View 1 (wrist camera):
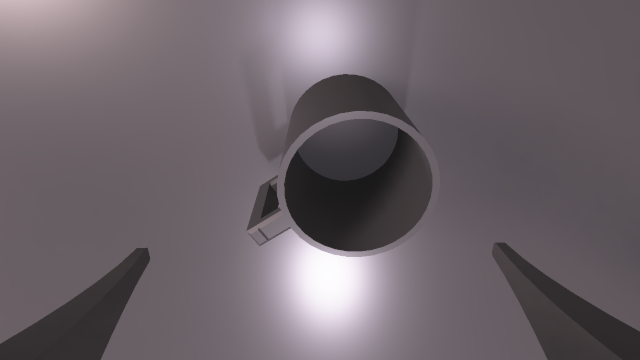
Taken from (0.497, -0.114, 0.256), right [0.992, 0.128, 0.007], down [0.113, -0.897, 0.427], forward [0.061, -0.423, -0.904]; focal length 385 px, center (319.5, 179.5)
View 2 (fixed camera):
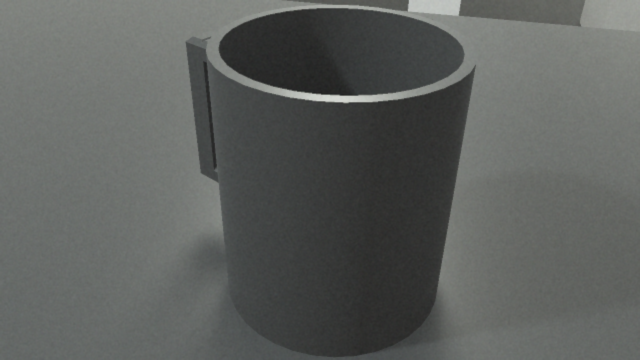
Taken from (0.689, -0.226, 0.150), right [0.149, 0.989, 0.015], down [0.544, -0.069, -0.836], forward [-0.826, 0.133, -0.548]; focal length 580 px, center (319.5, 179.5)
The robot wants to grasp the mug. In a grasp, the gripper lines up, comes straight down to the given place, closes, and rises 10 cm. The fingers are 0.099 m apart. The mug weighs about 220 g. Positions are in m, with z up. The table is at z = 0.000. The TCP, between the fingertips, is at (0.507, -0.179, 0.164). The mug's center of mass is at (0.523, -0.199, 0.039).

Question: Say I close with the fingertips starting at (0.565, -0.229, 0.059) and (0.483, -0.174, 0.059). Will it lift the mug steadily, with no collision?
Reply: Yes.
